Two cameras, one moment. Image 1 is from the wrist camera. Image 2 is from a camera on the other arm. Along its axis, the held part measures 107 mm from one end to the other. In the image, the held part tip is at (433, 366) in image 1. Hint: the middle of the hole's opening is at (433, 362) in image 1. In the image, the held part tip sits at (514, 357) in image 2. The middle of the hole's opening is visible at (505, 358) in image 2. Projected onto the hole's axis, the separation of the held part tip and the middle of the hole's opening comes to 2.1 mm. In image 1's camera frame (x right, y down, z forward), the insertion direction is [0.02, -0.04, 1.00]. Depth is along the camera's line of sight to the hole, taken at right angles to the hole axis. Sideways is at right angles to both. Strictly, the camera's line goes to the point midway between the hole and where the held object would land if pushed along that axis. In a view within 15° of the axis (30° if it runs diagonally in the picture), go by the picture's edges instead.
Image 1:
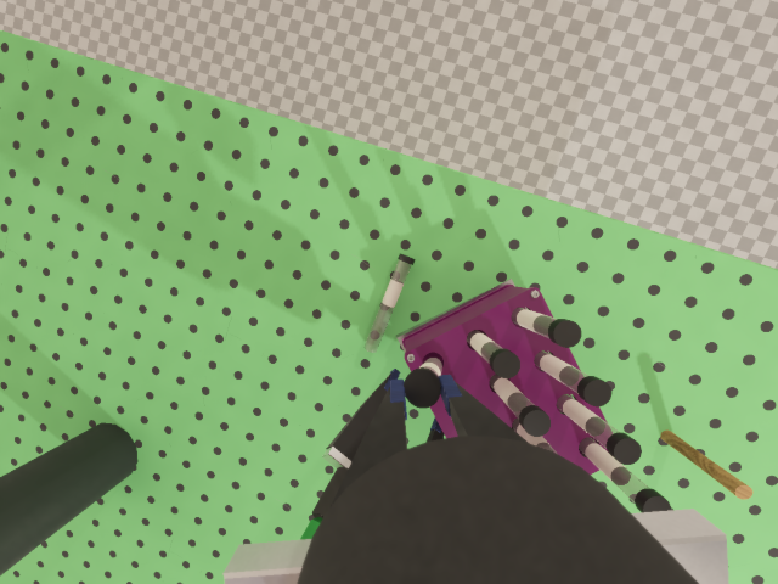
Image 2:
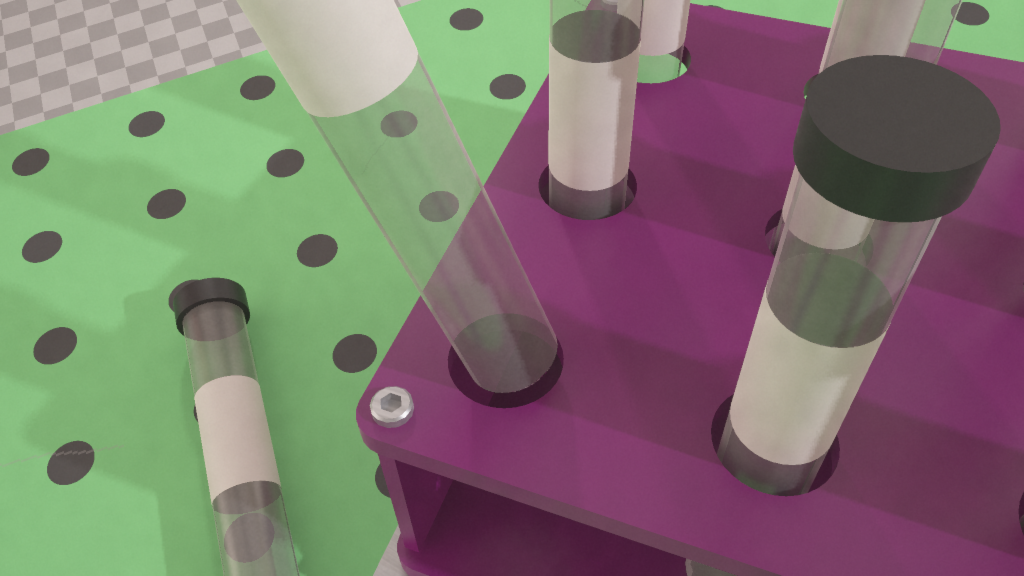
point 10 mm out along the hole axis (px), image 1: (434, 367)
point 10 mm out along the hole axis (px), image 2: (503, 319)
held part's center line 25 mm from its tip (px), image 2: (453, 246)
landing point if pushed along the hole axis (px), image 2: (515, 365)
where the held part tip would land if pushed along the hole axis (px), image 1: (433, 365)
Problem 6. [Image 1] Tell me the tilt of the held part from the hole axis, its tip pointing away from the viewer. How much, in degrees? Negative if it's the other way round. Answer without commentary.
17
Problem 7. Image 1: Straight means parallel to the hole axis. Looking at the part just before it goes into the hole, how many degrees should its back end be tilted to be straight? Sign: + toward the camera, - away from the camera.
-17°
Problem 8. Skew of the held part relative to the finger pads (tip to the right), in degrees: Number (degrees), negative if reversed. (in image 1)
10
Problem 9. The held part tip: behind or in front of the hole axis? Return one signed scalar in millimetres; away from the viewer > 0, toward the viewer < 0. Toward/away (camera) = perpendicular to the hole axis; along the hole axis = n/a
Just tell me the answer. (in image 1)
2.0
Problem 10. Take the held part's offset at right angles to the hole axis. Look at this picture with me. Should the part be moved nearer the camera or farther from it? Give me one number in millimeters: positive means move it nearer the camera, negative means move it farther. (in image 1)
+2.0 mm
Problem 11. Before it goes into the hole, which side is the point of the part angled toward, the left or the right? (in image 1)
It's angled toward the right.
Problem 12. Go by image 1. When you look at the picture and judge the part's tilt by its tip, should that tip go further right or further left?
The tip should go further left.
